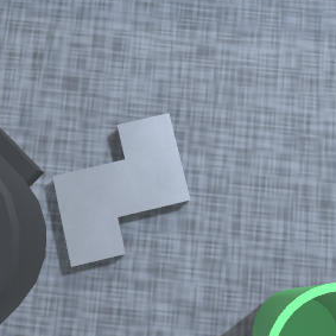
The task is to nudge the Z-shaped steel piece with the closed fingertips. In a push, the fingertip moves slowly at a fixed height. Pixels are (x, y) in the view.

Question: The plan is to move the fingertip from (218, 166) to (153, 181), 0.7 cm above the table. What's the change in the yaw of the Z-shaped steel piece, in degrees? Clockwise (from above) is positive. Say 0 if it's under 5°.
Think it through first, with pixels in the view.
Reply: In the view, it goes mostly left.
The center of mass is at (121, 188).
The push's line passes through the center of mass.
Pushing left, through the center of mass, slides it with almost no turn.
Answer: 0
